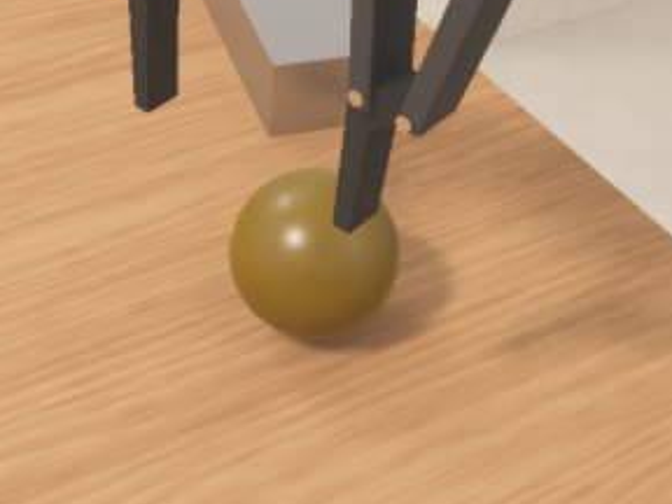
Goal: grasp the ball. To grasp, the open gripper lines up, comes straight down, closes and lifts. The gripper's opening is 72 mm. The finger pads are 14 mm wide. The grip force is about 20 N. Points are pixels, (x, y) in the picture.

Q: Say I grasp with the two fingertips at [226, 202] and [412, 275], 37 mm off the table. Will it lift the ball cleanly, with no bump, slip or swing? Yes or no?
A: Yes
